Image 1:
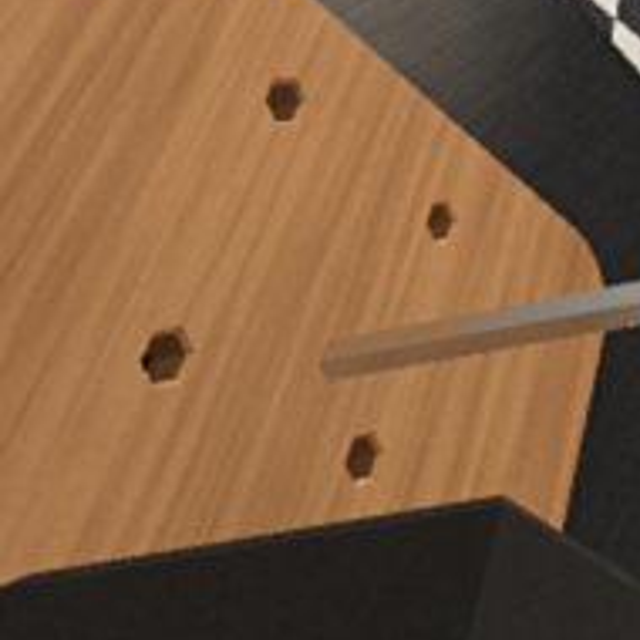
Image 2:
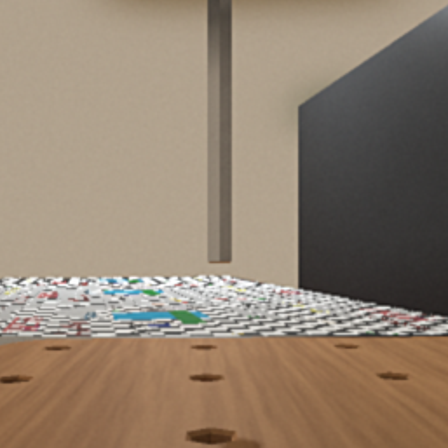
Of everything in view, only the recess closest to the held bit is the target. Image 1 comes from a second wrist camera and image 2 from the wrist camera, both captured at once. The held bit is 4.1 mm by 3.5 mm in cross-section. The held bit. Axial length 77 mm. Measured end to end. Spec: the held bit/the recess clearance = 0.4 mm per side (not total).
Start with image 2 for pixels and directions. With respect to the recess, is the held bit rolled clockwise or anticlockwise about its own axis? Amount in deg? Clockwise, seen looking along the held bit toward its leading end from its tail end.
clockwise, 2°
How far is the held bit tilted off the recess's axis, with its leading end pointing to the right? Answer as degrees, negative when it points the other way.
0
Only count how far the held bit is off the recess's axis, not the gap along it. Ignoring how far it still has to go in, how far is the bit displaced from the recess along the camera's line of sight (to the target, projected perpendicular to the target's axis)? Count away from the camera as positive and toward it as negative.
-2 mm
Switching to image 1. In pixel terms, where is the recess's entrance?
(168, 357)
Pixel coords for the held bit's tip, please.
(333, 360)
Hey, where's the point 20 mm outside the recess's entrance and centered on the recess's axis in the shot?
(358, 320)
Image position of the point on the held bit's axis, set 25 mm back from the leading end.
(583, 313)
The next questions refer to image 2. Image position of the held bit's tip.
(219, 262)
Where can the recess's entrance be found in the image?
(206, 377)
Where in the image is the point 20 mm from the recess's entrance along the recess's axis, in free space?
(206, 241)
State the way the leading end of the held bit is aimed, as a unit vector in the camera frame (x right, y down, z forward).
[0.00, 1.00, 0.00]
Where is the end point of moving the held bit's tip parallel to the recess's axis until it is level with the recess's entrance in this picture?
(219, 381)
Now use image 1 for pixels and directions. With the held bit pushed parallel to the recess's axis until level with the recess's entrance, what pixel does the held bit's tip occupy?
(171, 390)
